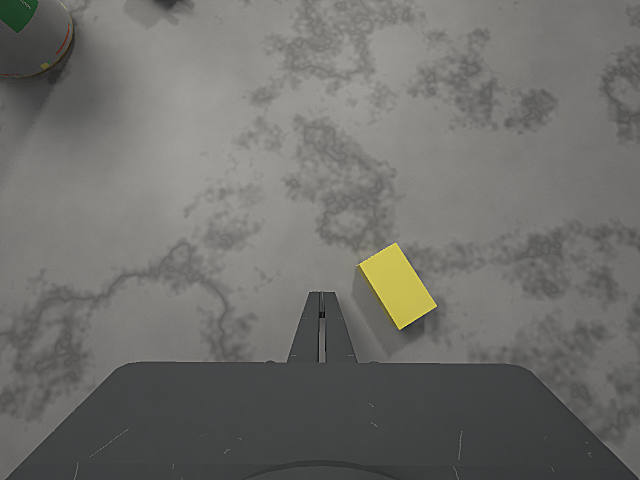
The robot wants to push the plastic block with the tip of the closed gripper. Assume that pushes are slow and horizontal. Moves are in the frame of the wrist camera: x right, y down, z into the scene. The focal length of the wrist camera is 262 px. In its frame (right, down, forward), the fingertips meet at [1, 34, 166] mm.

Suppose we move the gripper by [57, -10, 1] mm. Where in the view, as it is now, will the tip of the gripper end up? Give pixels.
[411, 278]

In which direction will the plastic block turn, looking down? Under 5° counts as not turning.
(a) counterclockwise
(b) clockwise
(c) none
b

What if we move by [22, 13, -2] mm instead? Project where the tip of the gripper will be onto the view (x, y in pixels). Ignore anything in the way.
[356, 315]

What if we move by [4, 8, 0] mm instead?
[328, 307]

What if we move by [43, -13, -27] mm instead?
[402, 280]

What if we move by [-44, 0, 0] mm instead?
[253, 294]

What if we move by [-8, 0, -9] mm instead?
[309, 297]
